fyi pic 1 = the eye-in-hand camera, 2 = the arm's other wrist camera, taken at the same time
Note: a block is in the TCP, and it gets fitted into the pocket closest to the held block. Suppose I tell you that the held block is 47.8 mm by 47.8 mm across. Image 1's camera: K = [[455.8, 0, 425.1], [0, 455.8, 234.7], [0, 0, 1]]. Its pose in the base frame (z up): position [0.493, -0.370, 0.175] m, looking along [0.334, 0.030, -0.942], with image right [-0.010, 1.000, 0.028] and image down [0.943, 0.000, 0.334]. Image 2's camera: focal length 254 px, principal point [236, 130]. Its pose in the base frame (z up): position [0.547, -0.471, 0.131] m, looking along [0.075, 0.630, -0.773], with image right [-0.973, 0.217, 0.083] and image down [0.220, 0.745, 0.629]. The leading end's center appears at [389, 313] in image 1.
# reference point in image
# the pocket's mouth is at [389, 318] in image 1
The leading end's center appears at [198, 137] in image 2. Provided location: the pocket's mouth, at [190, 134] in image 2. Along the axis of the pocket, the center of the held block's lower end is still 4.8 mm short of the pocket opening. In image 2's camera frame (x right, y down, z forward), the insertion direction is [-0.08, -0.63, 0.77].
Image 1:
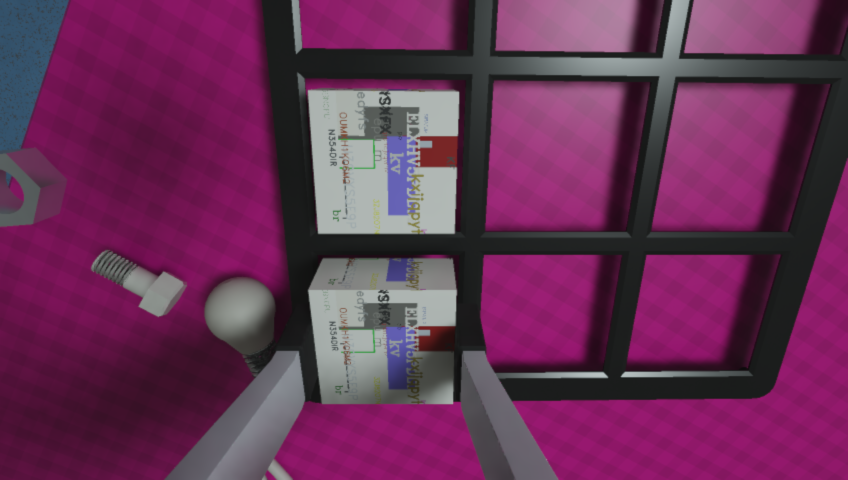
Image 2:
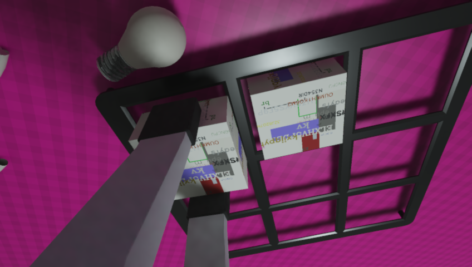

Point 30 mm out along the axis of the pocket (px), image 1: [385, 363]
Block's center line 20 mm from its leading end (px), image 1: [385, 345]
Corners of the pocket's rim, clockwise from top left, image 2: [125, 108], [222, 84], [243, 155], [165, 172]
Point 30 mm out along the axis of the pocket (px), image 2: [186, 171]
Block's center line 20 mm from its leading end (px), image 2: [194, 162]
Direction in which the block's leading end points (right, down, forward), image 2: [-0.01, -0.62, 0.78]
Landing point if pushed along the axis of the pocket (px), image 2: [198, 132]
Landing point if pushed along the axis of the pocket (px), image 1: [390, 307]
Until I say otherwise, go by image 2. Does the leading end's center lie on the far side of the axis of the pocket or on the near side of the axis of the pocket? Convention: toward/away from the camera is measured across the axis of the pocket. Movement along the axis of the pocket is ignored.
Near side
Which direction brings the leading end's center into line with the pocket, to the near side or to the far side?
Far side
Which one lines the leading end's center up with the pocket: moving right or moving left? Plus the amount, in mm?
Left, 4.9 mm
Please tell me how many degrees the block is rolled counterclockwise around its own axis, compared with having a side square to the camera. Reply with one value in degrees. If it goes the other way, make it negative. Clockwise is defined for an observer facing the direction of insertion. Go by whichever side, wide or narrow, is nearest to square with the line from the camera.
26
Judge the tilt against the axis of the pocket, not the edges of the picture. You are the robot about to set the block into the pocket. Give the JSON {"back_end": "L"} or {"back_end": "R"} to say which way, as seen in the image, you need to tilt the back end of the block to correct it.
{"back_end": "R"}
